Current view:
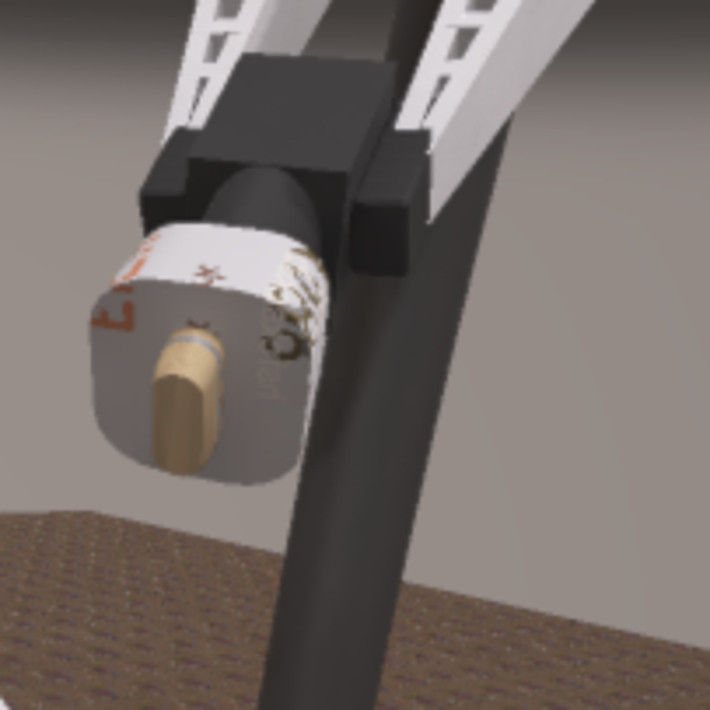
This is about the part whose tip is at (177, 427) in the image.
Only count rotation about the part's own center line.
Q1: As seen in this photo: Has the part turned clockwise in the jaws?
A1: Yes
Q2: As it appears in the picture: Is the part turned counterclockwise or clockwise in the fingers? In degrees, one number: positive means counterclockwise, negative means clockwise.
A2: -6
